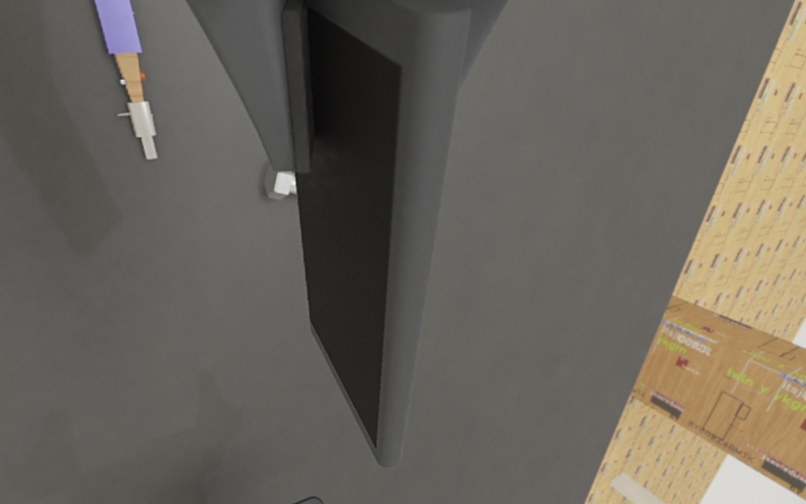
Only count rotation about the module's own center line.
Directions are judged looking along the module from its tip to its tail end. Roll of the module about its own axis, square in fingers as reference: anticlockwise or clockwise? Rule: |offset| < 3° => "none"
Clockwise
